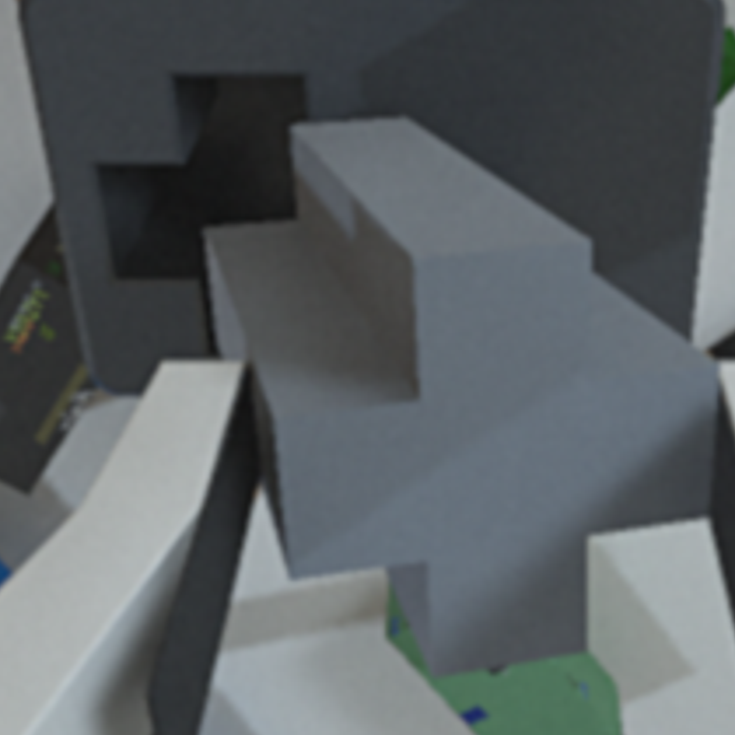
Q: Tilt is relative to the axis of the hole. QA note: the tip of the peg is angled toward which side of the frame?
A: Left

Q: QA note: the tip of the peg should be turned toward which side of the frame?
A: Right

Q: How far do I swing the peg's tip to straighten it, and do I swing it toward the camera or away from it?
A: 15°, toward the camera

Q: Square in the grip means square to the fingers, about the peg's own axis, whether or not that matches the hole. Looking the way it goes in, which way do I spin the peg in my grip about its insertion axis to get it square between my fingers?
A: Clockwise

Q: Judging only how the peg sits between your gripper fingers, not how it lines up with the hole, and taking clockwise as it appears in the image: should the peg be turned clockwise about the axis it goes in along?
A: Yes

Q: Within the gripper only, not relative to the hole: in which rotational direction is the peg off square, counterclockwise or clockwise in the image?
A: Counterclockwise

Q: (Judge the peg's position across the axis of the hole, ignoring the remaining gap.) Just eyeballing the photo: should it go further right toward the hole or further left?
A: It should go further left.
